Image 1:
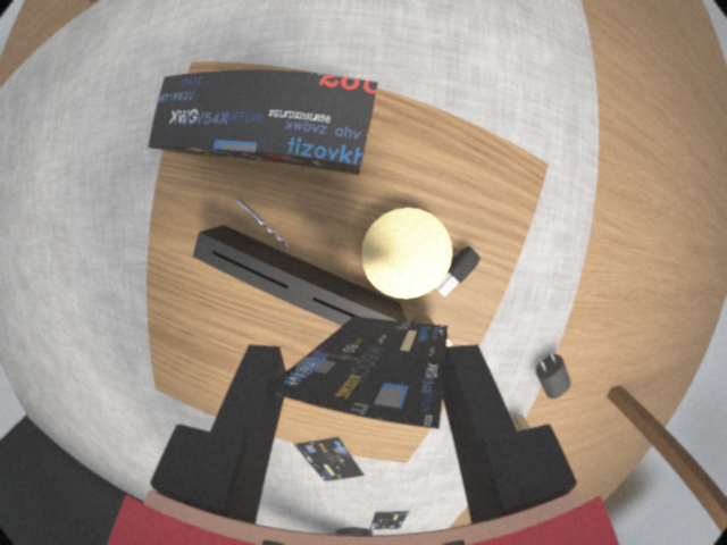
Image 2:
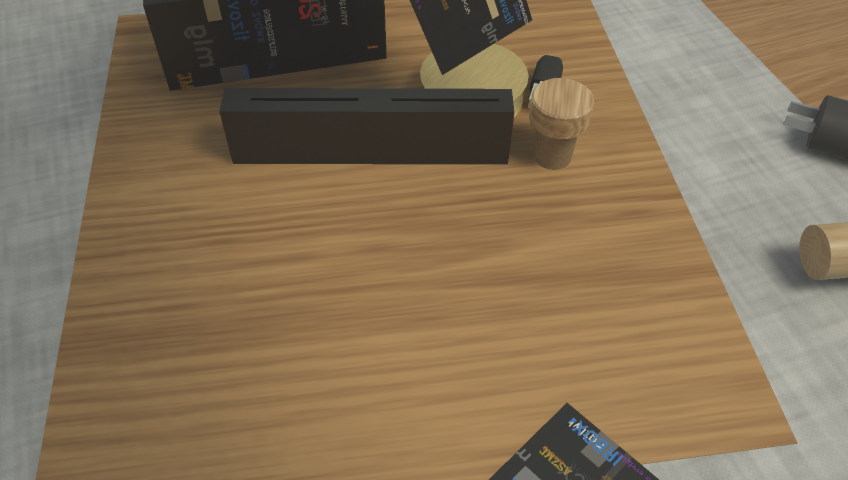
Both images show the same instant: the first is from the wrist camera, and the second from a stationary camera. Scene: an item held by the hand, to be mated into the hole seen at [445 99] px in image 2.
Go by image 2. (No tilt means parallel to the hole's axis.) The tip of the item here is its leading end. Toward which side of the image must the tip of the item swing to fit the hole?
Left
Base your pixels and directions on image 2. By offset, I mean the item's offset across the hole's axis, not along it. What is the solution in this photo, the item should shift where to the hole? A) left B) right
A
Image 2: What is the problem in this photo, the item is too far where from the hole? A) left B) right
B
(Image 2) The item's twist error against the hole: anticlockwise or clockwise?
The twist error is anticlockwise.
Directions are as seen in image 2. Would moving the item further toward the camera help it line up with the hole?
Yes
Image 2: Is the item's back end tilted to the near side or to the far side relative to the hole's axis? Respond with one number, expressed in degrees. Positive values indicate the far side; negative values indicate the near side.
-2
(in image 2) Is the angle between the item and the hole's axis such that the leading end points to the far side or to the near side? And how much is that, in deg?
2° to the far side
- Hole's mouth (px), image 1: (353, 316)
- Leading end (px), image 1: (399, 321)
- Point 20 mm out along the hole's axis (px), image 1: (352, 330)
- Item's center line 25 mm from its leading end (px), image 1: (390, 337)
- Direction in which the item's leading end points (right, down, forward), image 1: [0.30, -0.13, 0.94]
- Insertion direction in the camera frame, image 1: [-0.01, -0.28, 0.96]
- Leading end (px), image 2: (487, 47)
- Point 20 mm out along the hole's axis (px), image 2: (446, 68)
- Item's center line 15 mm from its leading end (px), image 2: (478, 24)
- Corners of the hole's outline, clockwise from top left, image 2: (391, 97), (498, 98), (498, 101), (391, 100)
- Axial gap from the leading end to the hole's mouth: 20.4 mm
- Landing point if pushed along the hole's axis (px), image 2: (484, 79)
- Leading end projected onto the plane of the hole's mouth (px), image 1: (395, 307)
